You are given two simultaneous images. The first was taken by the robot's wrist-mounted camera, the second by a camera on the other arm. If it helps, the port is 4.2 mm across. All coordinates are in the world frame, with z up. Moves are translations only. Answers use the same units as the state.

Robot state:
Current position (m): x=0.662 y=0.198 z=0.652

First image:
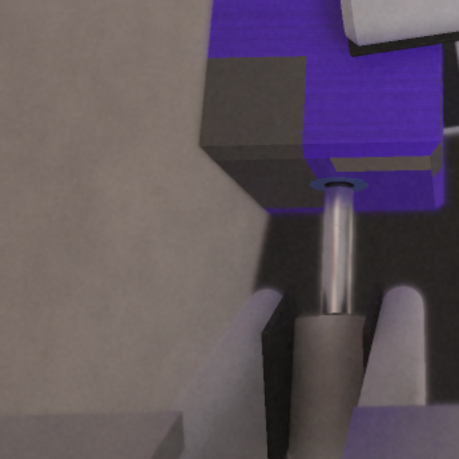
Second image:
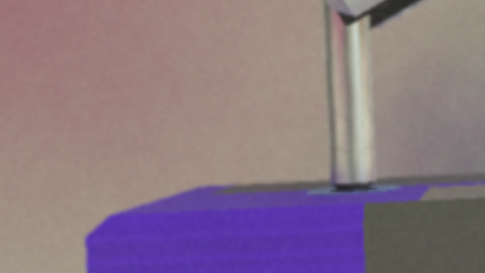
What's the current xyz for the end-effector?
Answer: x=0.662 y=0.198 z=0.652
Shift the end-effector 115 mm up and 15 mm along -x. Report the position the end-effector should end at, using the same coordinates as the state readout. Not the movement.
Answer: x=0.647 y=0.198 z=0.767
